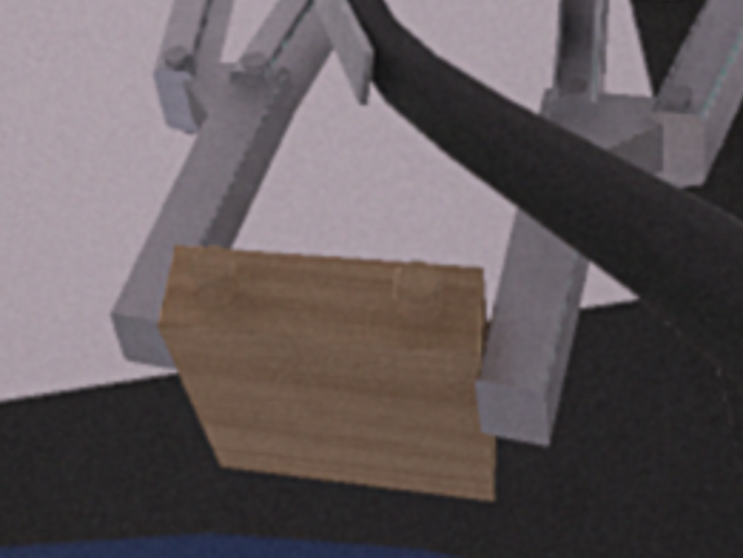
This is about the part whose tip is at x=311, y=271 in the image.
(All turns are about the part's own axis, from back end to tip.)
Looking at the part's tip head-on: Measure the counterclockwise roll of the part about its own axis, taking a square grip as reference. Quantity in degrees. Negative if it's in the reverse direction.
7
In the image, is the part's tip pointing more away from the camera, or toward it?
Toward
